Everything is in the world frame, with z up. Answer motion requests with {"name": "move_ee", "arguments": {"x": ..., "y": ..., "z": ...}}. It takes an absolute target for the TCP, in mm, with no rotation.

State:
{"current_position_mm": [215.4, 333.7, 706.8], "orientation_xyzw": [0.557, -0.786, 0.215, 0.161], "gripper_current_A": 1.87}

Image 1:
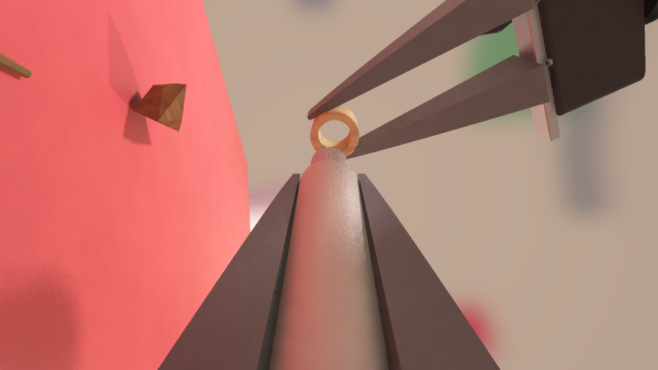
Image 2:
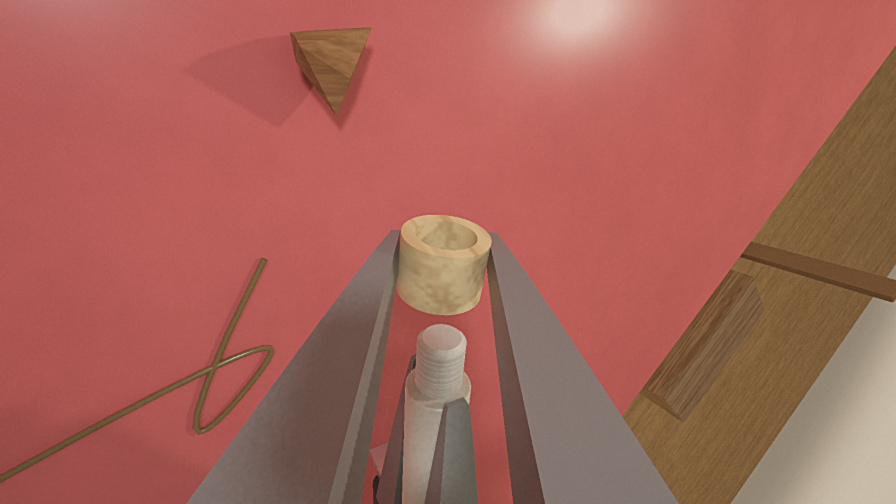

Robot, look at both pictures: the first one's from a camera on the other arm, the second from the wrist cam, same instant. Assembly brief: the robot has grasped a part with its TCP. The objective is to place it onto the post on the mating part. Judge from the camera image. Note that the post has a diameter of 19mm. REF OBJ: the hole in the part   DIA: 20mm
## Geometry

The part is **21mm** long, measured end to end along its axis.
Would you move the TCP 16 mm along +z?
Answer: {"name": "move_ee", "arguments": {"x": 215.4, "y": 333.7, "z": 722.8}}
